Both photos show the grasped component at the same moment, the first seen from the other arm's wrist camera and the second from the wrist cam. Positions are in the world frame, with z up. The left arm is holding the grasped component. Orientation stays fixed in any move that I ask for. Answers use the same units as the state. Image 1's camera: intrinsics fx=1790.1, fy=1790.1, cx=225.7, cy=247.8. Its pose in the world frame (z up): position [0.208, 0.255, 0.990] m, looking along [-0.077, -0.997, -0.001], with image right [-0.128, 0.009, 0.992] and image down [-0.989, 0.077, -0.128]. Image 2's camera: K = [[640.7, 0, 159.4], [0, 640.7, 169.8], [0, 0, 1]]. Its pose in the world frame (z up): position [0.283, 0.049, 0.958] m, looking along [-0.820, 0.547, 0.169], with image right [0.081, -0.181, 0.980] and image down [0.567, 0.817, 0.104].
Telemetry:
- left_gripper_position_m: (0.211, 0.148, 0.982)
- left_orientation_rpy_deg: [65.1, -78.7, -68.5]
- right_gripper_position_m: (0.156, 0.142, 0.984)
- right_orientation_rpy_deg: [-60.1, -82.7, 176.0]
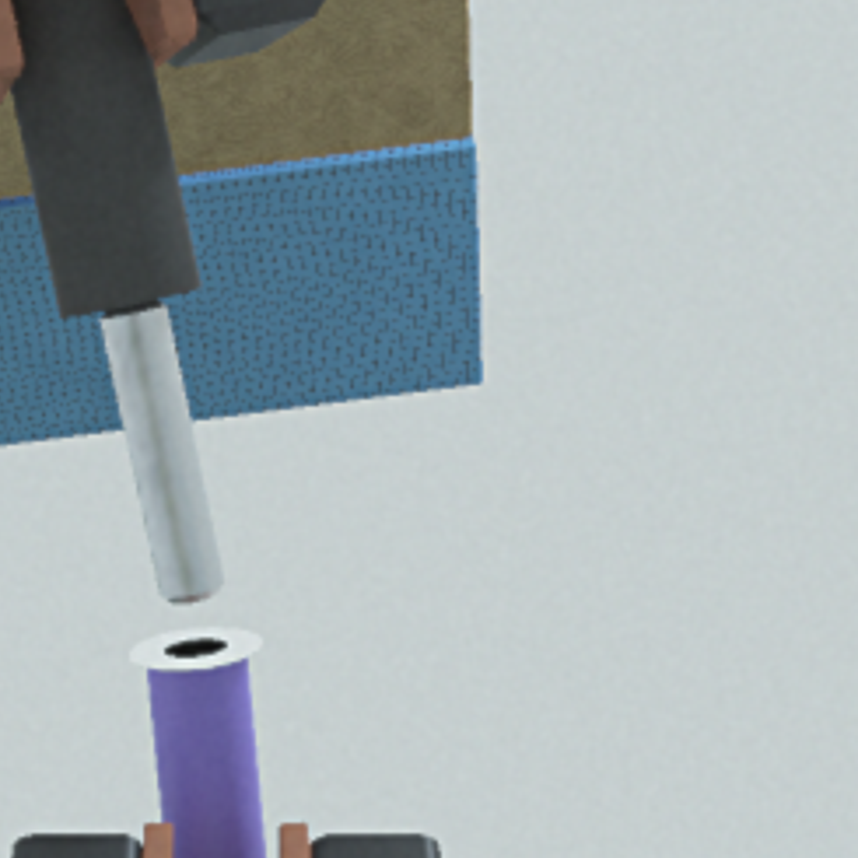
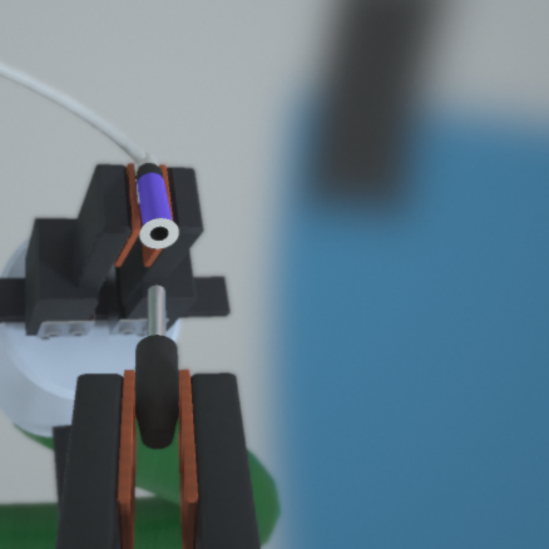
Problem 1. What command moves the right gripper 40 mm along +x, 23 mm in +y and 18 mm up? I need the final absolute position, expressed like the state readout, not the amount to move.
(0.196, 0.165, 1.002)

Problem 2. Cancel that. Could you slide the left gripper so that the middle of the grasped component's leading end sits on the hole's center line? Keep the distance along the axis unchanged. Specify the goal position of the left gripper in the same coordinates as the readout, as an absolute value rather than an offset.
(0.211, 0.137, 0.981)
